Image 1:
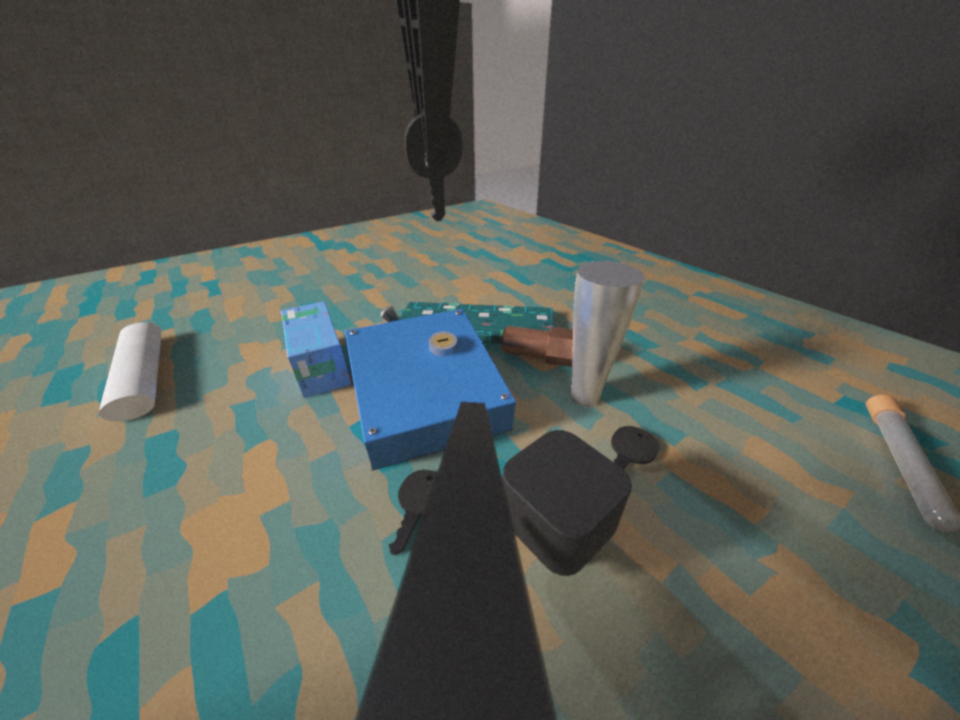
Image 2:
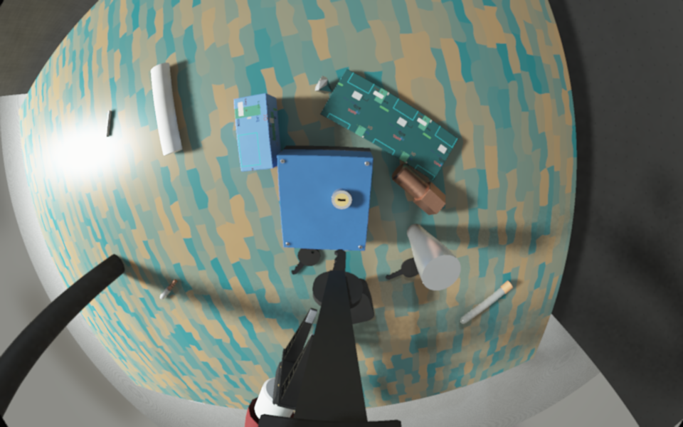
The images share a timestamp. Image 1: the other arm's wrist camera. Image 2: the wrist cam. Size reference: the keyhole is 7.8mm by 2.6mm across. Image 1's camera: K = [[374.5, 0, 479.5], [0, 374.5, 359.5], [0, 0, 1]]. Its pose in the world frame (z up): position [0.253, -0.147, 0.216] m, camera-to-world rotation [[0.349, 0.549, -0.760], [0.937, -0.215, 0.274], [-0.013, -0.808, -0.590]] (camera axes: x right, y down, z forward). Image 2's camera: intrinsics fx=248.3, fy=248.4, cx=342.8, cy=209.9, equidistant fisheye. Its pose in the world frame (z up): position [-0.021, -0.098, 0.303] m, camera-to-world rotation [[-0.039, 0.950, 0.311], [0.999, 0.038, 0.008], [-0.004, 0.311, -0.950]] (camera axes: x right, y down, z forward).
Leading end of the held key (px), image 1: (438, 220)
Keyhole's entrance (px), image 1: (443, 340)
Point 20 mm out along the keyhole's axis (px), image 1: (441, 316)
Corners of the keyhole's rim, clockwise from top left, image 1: (437, 340), (447, 338), (449, 340), (438, 342)
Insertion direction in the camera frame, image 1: [-0.03, 0.73, 0.68]
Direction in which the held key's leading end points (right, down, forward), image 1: [-0.02, 0.70, 0.71]
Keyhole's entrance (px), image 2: (341, 200)
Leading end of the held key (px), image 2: (340, 250)
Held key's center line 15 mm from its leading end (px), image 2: (339, 265)
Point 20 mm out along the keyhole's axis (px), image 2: (341, 208)
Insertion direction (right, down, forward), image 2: [0.01, -0.43, 0.90]
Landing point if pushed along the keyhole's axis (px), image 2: (342, 200)
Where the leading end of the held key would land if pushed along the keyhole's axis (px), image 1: (443, 340)
